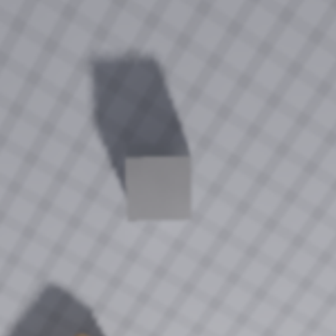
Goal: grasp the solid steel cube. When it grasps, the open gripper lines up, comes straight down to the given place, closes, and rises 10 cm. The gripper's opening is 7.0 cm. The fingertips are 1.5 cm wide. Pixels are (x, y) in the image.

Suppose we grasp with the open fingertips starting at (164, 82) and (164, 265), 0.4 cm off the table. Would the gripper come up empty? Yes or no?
No
